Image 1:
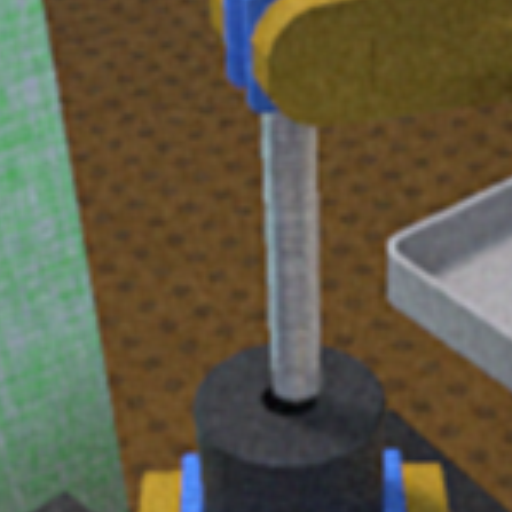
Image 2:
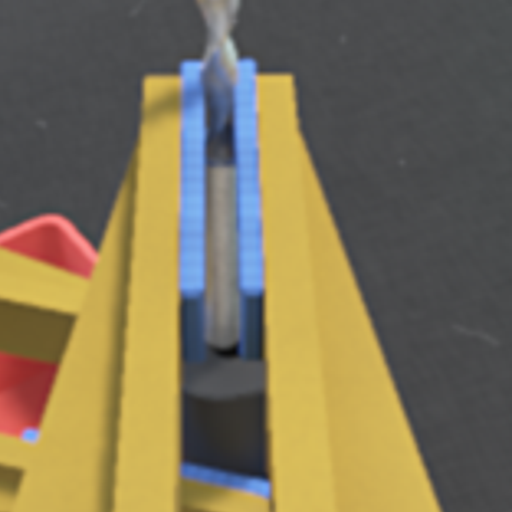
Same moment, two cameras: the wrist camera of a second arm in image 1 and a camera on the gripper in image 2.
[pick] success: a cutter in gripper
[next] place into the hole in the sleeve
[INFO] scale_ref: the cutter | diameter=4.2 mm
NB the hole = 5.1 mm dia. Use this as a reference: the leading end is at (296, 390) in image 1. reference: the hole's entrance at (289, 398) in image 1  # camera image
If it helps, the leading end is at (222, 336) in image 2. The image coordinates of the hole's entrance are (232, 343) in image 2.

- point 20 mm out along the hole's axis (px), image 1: (283, 206)
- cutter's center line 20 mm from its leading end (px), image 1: (290, 182)
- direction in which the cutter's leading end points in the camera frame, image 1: [0.03, 0.80, 0.60]
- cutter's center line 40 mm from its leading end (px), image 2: (218, 58)
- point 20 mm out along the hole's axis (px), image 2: (212, 213)
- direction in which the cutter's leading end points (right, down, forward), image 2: [0.00, 0.78, 0.62]
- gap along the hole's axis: 1.6 mm
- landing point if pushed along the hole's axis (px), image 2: (223, 346)
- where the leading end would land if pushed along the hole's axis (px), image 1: (297, 404)
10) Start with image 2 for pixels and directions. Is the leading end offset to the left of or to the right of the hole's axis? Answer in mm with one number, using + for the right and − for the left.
-1.0
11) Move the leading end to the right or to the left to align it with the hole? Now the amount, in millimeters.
right, 1.0 mm
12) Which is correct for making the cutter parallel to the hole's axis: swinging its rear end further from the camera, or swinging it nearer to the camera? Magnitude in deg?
further, 2.3°
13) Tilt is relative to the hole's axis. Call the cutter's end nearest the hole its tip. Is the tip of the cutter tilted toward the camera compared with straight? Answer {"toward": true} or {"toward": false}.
{"toward": false}
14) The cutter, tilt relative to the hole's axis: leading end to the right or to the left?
left
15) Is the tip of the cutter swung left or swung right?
It's swung left.
